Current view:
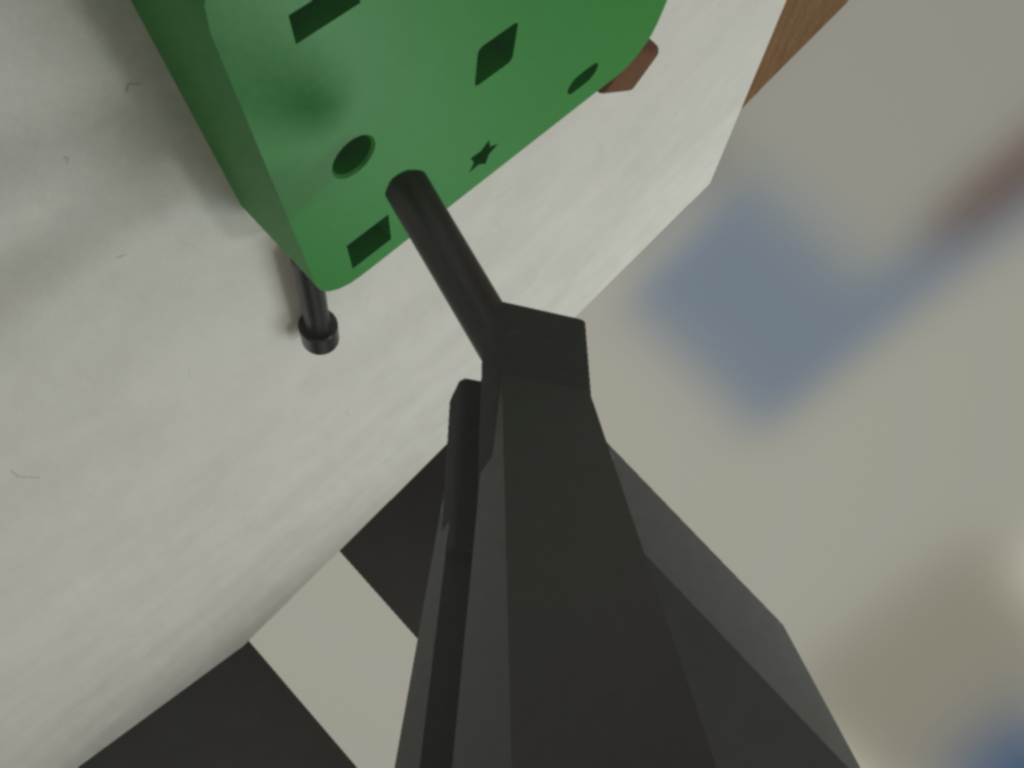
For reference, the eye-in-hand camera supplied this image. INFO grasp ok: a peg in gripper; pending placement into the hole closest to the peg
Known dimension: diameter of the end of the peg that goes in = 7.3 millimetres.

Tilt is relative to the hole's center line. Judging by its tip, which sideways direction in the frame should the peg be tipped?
Left
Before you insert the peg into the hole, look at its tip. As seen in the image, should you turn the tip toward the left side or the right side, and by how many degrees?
The left side, 13 degrees
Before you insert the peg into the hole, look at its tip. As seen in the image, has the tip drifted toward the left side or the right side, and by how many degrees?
The right side, 13 degrees
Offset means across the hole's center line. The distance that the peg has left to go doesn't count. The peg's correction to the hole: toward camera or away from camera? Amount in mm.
Away from camera, 3.3 mm.
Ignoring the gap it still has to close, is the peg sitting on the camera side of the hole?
Yes
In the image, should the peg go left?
Yes
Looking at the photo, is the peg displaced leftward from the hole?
No
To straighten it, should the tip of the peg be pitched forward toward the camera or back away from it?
The tip should be pitched forward toward the camera.
